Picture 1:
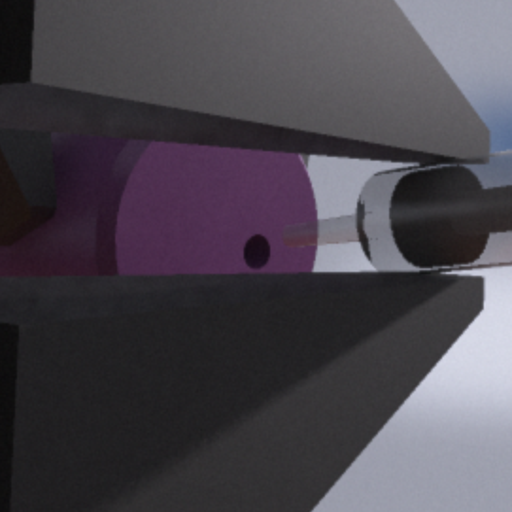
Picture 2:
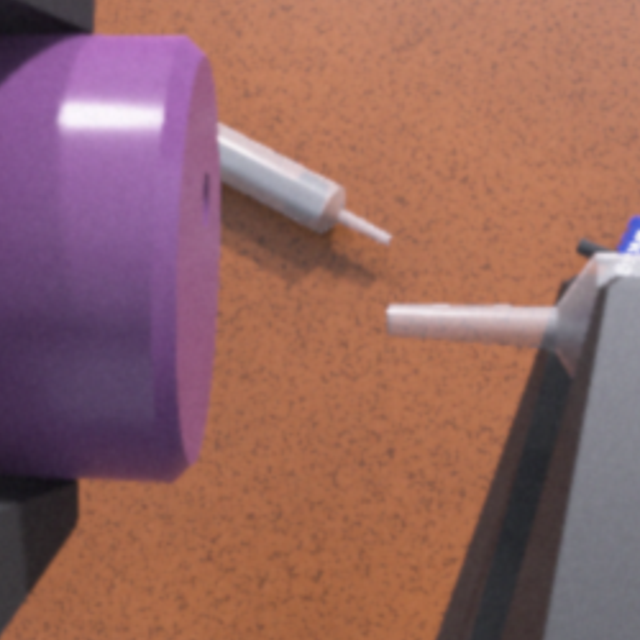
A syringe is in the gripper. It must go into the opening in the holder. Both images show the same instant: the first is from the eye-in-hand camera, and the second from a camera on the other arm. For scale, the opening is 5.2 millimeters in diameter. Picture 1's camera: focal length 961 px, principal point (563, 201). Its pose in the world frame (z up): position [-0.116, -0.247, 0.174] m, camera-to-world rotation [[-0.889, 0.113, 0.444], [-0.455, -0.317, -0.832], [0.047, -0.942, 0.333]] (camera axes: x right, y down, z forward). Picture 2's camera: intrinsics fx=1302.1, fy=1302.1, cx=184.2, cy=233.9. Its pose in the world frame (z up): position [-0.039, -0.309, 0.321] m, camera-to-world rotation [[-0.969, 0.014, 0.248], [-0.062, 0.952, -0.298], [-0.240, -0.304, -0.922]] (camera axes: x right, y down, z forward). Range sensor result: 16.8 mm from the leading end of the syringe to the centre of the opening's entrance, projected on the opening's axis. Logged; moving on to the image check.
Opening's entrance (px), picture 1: (257, 252)
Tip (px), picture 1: (290, 236)
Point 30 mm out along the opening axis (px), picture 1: (419, 262)
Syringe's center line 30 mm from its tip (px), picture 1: (480, 212)
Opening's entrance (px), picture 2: (206, 199)
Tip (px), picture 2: (389, 320)
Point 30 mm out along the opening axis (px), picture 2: (542, 208)
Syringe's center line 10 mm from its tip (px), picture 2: (506, 326)
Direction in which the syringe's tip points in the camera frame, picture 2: [-0.97, -0.03, 0.24]
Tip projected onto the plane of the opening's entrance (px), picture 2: (199, 313)
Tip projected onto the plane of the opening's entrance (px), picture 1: (201, 231)

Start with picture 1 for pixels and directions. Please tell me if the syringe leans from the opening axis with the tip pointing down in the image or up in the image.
Down

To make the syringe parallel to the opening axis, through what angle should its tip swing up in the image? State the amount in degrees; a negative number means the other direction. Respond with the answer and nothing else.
+7

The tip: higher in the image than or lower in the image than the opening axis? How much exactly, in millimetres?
Higher, 2 mm

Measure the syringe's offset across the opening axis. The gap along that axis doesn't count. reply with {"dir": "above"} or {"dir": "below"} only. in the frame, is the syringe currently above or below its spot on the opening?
{"dir": "above"}

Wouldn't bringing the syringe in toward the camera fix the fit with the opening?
No

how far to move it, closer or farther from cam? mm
farther, 10 mm
